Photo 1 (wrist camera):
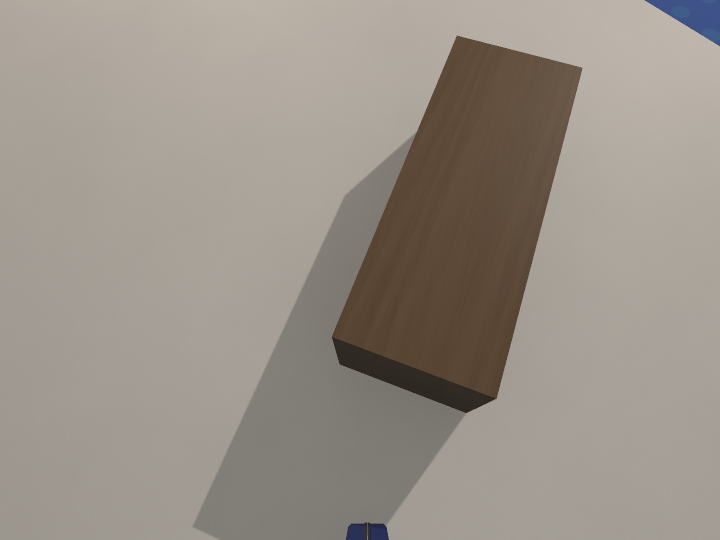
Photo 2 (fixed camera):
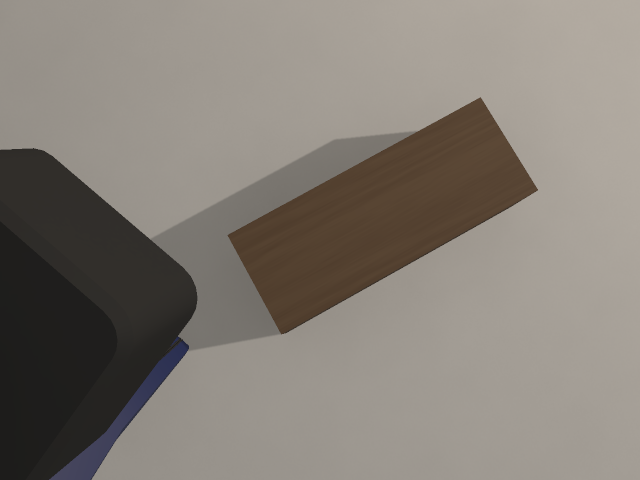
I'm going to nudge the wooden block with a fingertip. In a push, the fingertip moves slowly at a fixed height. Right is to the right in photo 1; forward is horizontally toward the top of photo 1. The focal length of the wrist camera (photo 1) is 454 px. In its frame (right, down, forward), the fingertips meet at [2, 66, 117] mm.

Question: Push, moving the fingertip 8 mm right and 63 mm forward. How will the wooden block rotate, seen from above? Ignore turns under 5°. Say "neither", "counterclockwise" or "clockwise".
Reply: clockwise

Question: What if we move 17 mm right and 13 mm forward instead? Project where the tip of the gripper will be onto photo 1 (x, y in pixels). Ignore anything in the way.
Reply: [428, 474]

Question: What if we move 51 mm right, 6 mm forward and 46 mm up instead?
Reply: [669, 523]
